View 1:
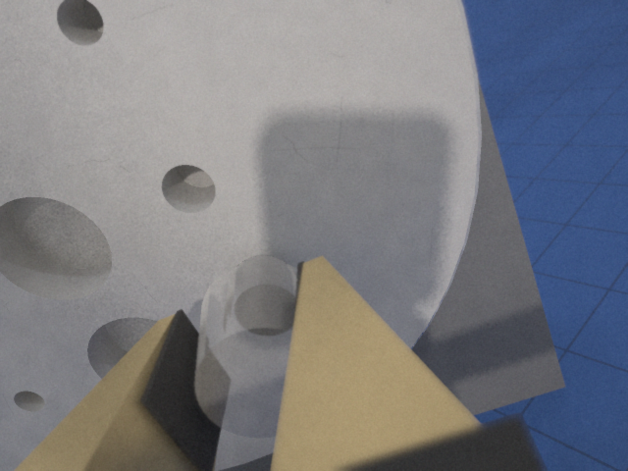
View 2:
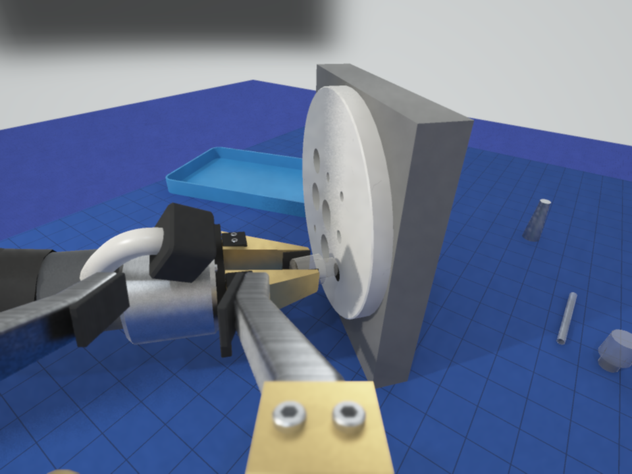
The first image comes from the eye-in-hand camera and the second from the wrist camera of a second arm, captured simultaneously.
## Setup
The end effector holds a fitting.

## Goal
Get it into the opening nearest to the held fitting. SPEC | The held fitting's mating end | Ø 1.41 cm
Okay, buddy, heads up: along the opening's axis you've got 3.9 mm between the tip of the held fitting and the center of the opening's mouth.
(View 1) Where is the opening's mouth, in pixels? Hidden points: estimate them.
(267, 311)

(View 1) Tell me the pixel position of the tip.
(263, 285)

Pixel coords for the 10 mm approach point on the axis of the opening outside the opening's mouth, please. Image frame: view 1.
(264, 342)

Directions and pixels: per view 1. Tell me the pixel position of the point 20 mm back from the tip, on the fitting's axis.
(263, 340)

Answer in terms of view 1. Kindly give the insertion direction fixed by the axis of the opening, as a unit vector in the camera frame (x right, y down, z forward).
[-0.03, -0.51, 0.86]

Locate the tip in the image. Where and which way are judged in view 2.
(334, 266)

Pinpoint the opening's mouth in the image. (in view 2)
(336, 272)

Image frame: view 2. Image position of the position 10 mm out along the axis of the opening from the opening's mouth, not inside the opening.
(324, 274)

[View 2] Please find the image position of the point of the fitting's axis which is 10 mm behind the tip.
(321, 268)

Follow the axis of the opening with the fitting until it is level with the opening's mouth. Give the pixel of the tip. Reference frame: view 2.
(338, 265)

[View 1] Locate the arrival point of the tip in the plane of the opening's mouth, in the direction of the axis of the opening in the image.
(264, 274)

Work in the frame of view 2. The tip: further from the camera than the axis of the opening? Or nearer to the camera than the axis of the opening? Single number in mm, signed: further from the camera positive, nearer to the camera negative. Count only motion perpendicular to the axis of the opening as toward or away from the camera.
-8.7

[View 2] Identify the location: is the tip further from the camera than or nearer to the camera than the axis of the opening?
Nearer

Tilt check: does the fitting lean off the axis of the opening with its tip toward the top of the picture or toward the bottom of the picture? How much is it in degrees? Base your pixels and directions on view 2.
Down, 0.2°

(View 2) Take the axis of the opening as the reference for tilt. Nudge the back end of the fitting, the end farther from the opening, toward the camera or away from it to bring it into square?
Away from it

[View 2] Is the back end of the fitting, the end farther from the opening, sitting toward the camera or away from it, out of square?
Toward the camera
